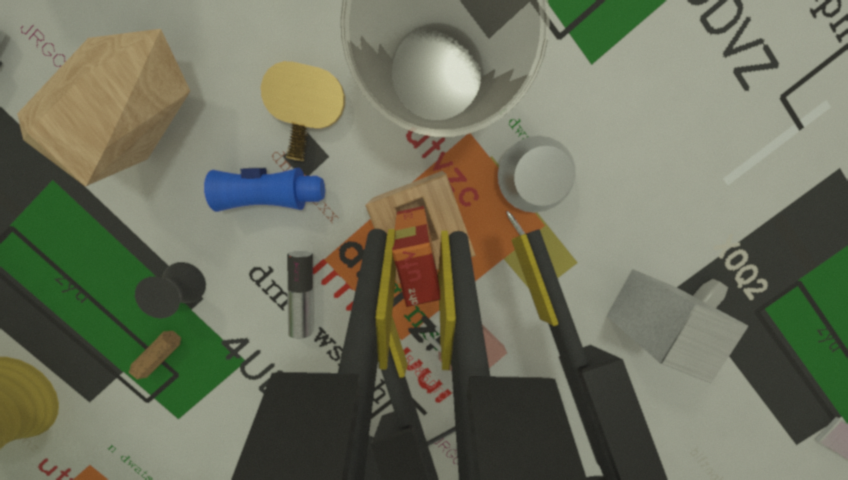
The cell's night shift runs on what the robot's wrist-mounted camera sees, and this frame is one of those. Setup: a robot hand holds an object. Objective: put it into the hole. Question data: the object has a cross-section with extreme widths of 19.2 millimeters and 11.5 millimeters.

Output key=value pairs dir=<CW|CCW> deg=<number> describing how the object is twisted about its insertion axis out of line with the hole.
dir=CW deg=8
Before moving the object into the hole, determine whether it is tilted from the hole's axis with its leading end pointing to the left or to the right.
left
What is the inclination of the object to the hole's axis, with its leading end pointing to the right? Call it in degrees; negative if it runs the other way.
-2
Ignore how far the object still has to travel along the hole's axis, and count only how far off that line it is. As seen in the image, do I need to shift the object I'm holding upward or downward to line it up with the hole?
downward
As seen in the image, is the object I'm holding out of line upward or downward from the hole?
upward
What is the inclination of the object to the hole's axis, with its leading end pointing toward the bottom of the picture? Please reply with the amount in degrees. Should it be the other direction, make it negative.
-5
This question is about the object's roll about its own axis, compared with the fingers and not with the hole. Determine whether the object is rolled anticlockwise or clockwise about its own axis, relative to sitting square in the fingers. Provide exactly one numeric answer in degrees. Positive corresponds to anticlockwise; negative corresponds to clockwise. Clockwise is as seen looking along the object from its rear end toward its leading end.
14
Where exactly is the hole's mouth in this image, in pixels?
[417, 223]
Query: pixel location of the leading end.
[415, 229]
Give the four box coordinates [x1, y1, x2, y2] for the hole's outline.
[394, 197, 438, 249]
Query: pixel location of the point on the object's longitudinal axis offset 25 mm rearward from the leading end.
[416, 248]
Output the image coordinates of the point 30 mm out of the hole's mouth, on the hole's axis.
[416, 237]
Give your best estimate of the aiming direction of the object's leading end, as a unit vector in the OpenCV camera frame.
[-0.04, -0.30, 0.95]
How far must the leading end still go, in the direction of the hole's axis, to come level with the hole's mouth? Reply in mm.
Unclear when looking along the axis: probably 19 to 39 mm. A side view would help.
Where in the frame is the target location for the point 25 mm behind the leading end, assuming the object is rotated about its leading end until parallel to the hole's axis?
[414, 243]
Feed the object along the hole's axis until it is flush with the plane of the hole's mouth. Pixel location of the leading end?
[416, 219]
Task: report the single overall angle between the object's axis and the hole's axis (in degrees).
5
